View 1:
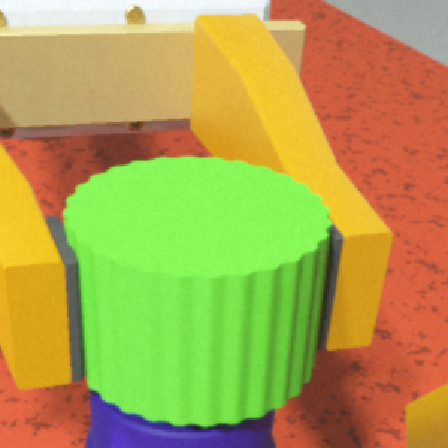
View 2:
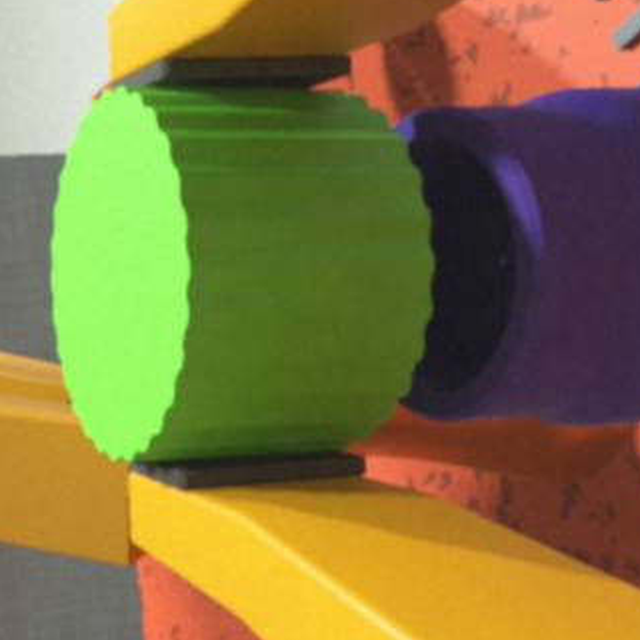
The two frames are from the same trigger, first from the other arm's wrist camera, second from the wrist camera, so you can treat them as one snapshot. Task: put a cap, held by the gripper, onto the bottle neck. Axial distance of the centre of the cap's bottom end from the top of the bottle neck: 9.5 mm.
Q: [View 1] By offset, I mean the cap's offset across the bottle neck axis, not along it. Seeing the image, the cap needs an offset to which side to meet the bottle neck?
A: The left

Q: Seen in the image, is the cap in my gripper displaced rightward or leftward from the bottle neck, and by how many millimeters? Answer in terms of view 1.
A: Rightward, 2.1 mm

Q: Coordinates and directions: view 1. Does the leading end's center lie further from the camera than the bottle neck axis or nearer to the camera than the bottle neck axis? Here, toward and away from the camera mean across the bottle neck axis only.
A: nearer

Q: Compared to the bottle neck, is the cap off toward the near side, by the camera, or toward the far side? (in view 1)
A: Toward the near side, 6.3 mm.

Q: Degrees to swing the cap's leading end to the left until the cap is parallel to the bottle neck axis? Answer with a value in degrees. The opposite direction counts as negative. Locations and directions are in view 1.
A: +1
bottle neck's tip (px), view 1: (183, 377)
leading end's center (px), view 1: (196, 353)
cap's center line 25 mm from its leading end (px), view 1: (198, 223)
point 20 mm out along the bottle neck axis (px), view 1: (187, 283)
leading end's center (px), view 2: (321, 271)
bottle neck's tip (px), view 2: (425, 265)
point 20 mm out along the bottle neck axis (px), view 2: (269, 273)
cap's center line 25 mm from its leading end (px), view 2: (127, 275)
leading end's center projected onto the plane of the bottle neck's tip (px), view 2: (391, 267)
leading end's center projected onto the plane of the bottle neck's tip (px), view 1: (194, 396)

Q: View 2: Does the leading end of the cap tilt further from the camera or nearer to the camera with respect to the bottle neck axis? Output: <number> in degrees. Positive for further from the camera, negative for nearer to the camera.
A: 0

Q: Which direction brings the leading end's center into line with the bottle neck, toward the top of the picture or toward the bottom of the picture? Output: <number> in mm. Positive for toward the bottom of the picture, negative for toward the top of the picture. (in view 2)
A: -0.1
